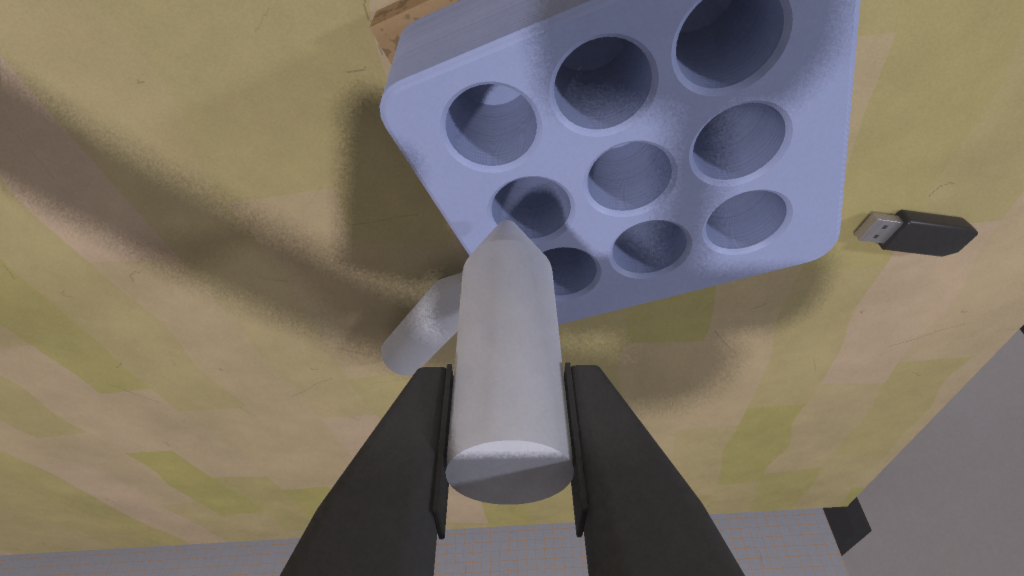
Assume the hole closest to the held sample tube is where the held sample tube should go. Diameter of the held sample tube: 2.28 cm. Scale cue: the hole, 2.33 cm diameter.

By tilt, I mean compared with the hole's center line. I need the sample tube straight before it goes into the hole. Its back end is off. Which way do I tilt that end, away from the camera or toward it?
Away from the camera.

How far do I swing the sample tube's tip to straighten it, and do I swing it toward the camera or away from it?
6°, toward the camera

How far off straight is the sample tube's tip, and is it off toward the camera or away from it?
6°, away from the camera

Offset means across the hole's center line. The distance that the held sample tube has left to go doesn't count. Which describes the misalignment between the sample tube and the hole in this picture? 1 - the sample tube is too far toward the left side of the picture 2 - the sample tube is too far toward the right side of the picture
1

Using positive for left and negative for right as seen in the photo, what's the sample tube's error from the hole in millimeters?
+7.1 mm
